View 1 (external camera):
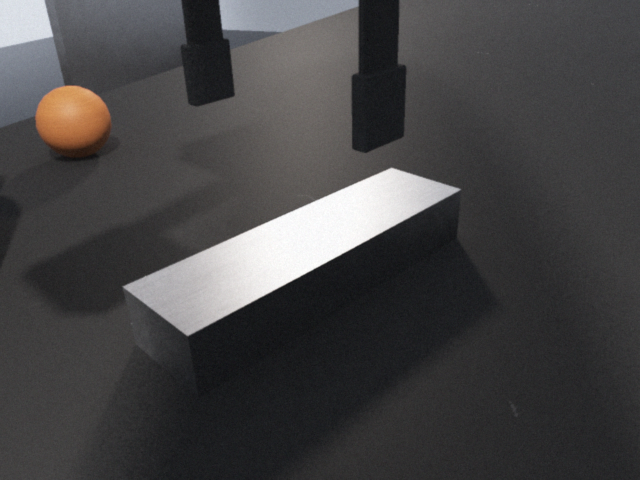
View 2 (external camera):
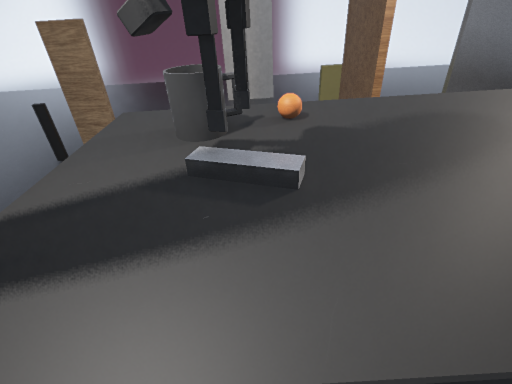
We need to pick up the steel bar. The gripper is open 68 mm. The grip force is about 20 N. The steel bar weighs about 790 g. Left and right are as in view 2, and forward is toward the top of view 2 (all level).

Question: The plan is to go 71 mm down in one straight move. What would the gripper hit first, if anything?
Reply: The table
